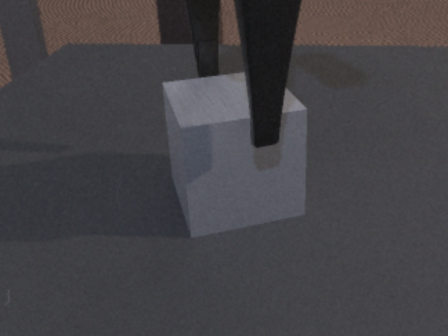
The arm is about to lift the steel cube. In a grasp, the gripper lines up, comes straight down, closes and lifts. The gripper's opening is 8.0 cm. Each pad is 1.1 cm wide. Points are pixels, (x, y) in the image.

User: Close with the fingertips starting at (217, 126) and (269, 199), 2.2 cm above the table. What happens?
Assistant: It's held firmly, and lifts cleanly.
